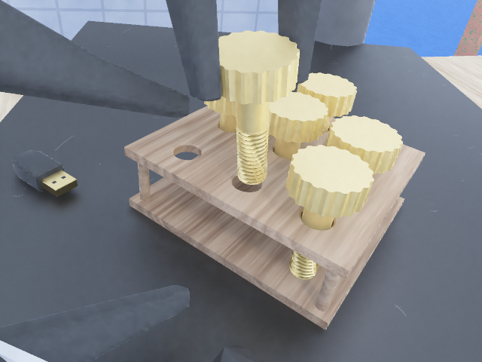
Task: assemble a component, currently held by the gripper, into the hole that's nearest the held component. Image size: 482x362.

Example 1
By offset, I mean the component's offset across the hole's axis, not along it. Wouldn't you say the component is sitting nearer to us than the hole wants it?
Yes
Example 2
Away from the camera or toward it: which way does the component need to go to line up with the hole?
away
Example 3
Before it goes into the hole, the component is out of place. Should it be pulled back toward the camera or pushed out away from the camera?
Pushed out
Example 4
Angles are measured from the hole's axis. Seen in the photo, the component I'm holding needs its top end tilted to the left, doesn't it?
No
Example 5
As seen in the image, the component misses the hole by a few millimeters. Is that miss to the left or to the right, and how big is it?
To the right, 1.7 mm
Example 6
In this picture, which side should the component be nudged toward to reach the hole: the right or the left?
It should be nudged toward the left.
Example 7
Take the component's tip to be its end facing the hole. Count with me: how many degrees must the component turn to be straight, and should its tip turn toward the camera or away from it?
7.7 degrees, toward the camera.
